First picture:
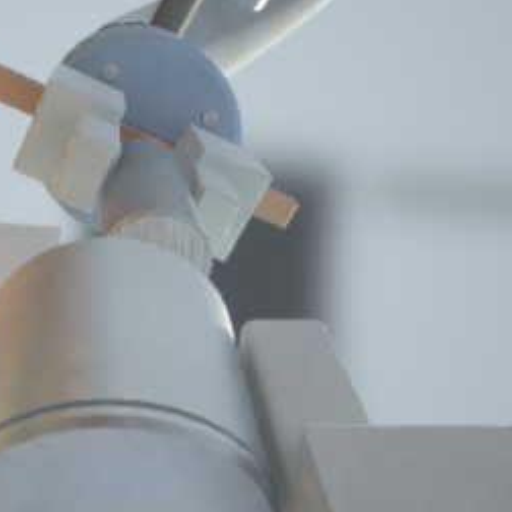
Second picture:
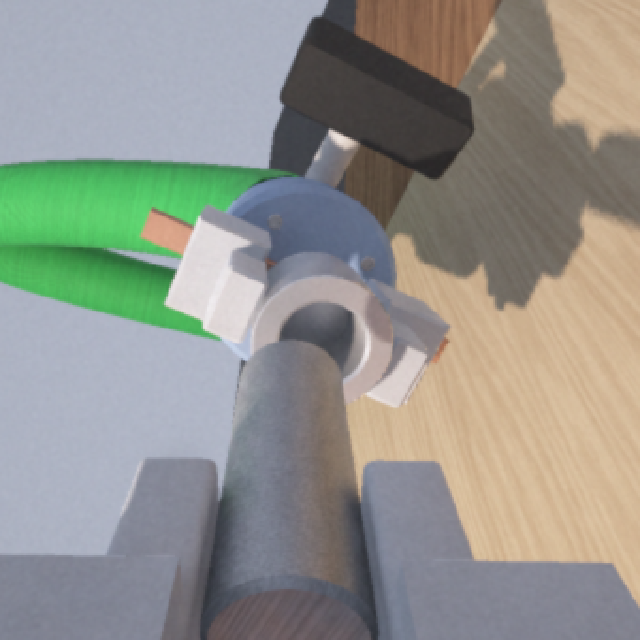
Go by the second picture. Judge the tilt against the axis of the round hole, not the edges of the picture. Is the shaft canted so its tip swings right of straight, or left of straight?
Right
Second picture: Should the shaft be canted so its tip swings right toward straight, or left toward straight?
Left
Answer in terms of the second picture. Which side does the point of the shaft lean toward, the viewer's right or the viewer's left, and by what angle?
The viewer's right, 6°
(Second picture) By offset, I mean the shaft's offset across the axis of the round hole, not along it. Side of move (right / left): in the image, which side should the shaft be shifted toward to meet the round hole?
Right
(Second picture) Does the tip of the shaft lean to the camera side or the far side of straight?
It leans to the camera side, by 7°.
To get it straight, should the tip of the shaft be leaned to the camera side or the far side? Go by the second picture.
Lean it 7° to the far side.
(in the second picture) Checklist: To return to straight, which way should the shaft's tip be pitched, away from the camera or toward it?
The tip should be pitched 7° away from the camera.
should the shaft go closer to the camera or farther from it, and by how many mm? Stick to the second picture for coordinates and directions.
farther from the camera, 3.1 mm
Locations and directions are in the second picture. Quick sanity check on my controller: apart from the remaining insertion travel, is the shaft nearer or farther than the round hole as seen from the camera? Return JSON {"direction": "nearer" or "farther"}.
{"direction": "nearer"}
